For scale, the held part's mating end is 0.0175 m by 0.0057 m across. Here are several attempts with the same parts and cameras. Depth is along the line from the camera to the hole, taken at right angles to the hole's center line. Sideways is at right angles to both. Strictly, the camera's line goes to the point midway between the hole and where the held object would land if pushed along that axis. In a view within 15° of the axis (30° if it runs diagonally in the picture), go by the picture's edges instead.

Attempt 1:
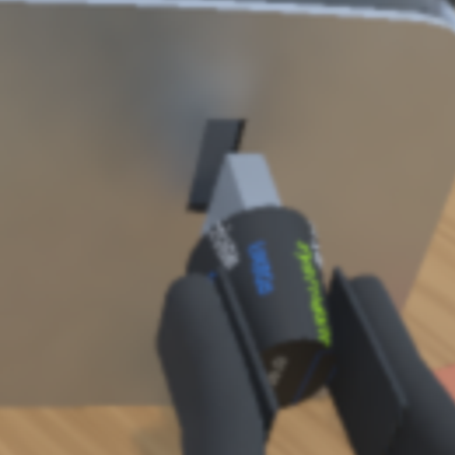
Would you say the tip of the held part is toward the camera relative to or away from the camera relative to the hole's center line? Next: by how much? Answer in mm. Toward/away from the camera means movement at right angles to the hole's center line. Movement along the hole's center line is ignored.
Away, 1.7 mm
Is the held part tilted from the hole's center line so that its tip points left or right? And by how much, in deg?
Right, 3°
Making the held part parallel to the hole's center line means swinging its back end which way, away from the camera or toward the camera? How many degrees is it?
Toward, 6°
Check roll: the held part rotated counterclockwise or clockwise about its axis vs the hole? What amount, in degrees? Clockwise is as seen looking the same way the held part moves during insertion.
0°
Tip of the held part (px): (230, 193)
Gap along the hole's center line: 5.0 mm

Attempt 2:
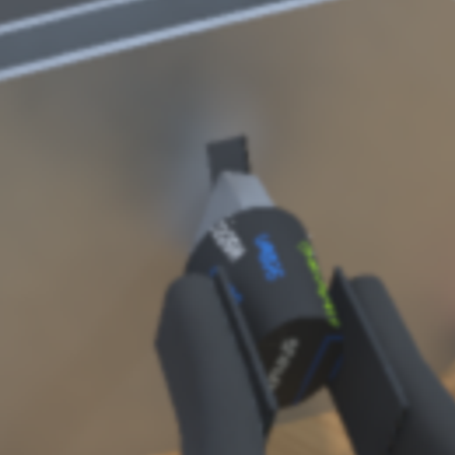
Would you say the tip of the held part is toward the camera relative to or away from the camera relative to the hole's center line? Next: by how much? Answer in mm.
Away, 4.1 mm
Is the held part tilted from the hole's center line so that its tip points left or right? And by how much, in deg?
Left, 3°
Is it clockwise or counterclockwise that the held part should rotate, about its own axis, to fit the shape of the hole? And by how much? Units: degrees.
Counterclockwise, 26°
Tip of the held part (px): (219, 218)
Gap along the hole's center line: 0.5 mm

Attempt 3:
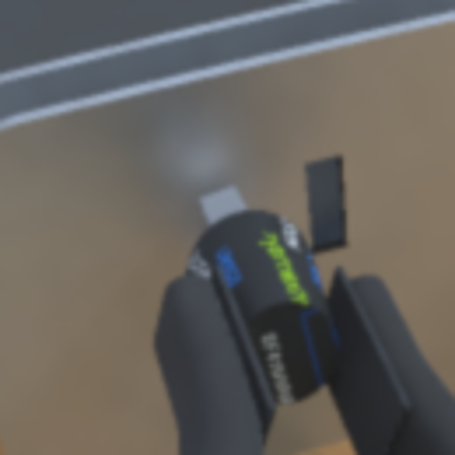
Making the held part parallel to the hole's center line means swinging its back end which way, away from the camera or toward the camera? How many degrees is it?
Away, 9°
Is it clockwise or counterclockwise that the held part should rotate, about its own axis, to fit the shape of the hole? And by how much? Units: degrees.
Clockwise, 8°
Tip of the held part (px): (231, 237)
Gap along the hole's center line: 2.7 mm

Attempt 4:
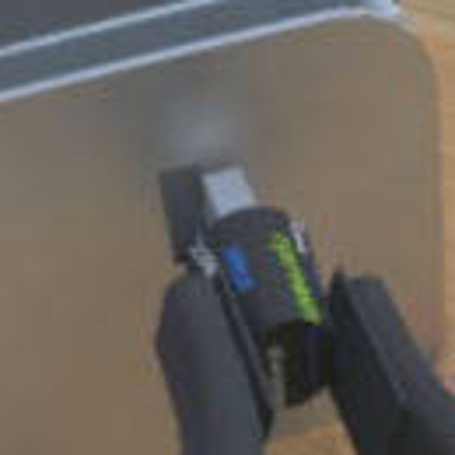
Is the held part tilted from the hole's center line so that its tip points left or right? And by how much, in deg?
Left, 1°
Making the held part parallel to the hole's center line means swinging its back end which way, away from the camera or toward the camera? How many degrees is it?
Toward, 1°
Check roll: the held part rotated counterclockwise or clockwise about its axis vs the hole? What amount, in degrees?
Clockwise, 1°
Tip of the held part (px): (226, 216)
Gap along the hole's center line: 2.6 mm

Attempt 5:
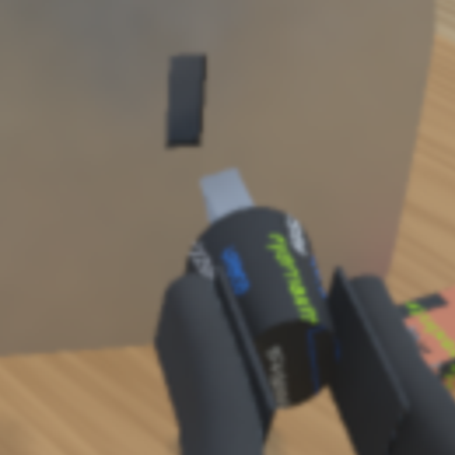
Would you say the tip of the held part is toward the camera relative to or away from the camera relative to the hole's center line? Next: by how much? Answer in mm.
Away, 7.0 mm
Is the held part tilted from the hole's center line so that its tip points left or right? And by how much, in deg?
Left, 2°
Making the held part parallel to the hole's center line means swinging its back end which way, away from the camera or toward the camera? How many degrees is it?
Away, 1°
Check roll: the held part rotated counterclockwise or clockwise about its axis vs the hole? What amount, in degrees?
Counterclockwise, 14°
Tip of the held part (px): (226, 216)
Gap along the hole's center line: 22.3 mm

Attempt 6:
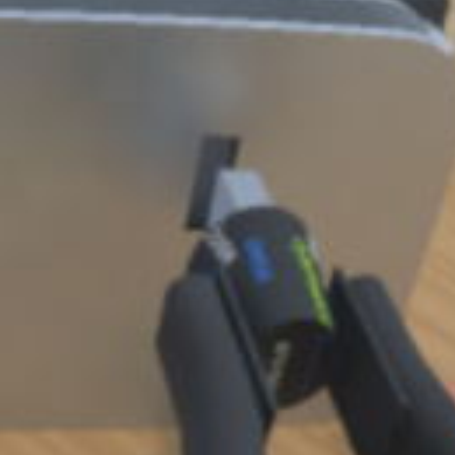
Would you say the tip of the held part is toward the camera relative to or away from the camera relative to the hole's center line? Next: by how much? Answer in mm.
0.0 mm
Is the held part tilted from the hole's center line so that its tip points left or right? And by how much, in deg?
0°
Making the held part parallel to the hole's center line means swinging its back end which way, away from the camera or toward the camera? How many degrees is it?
0°
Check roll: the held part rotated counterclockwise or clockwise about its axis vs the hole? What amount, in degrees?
0°
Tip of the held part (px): (226, 216)
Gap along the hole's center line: 8.8 mm

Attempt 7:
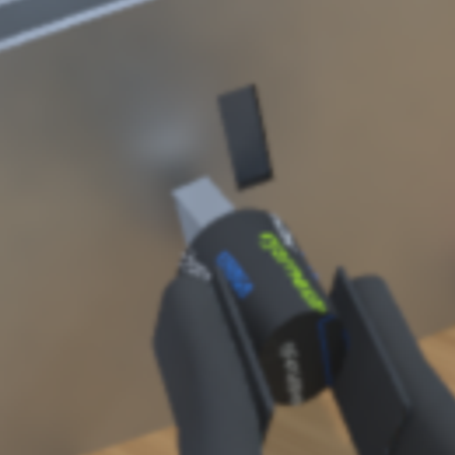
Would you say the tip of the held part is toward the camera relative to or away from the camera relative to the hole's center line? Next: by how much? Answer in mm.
Away, 7.3 mm
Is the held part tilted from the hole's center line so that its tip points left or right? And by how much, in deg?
Left, 8°
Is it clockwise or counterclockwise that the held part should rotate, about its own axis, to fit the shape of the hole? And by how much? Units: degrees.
0°
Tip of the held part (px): (199, 226)
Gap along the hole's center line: 3.7 mm

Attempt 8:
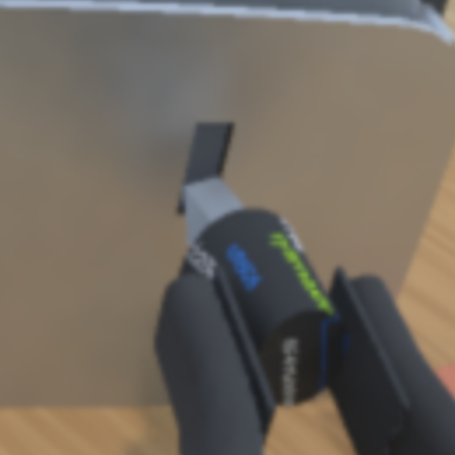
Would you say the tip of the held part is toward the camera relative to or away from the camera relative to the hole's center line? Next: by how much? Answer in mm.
Away, 3.2 mm
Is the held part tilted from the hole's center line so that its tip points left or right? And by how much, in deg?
Left, 11°
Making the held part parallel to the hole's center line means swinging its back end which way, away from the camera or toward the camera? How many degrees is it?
Away, 4°
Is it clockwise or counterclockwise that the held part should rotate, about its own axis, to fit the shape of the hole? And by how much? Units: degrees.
Clockwise, 13°
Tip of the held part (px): (203, 227)
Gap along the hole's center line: 8.8 mm
